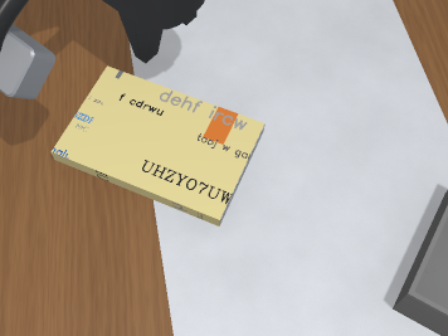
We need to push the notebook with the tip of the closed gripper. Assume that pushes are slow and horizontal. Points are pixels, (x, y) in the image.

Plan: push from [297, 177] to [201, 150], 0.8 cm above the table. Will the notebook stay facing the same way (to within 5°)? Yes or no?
Yes
